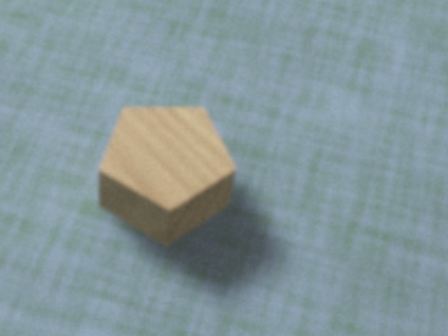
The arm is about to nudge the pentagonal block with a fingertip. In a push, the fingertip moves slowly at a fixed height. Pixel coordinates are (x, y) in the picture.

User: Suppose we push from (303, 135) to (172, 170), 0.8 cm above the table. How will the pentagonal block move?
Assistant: It slides along with almost no turn.
